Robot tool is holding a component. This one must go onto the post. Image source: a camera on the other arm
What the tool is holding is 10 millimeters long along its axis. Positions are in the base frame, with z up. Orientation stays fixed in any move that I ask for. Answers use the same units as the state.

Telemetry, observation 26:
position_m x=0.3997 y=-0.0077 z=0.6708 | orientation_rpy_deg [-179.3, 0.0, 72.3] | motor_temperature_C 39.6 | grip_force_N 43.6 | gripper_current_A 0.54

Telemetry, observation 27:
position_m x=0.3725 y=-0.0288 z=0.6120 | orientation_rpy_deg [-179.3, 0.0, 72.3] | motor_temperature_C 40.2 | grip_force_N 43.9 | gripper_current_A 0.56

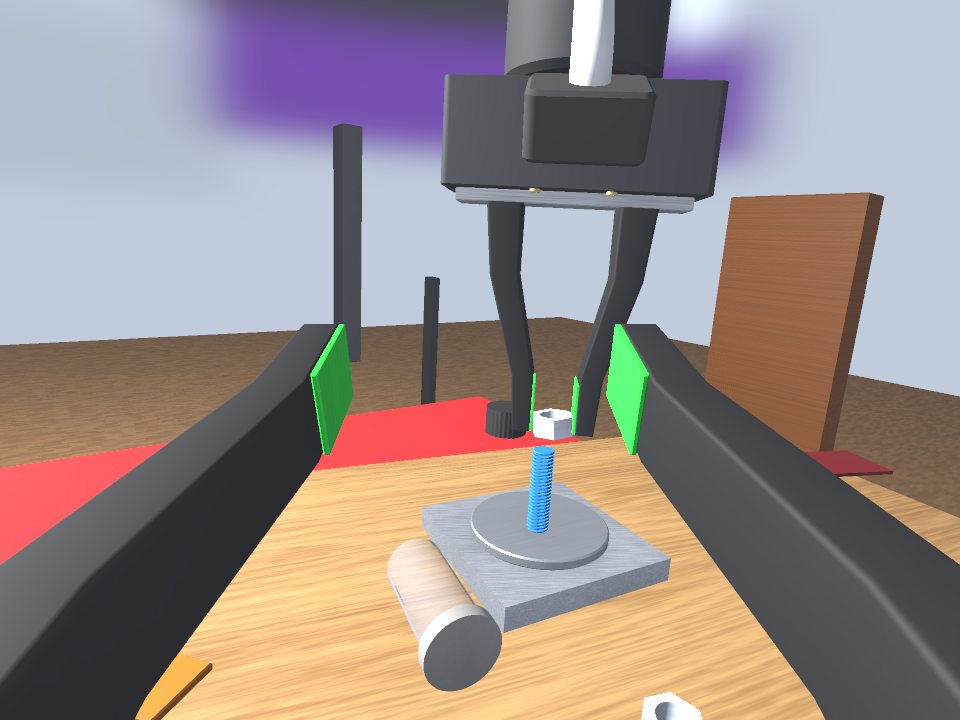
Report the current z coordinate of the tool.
0.6120 m
